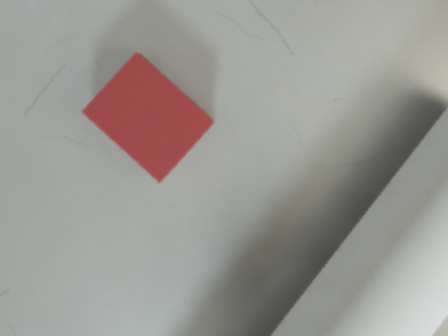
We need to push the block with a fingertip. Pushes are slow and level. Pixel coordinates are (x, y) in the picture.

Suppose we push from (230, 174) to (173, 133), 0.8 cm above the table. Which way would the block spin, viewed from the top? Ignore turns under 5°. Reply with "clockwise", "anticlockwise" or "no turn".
no turn
